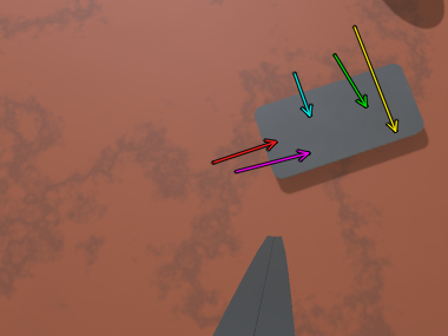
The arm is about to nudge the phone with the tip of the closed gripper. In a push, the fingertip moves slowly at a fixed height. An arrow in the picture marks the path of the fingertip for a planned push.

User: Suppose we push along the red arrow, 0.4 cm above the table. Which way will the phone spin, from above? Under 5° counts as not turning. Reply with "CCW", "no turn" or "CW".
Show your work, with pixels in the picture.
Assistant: The push goes from (213, 162) to (275, 142).
In the picture, it goes mostly right.
The center of mass is at (338, 120).
The push's line passes through the center of mass.
Pushing right, through the center of mass, slides it with almost no turn.
Answer: no turn
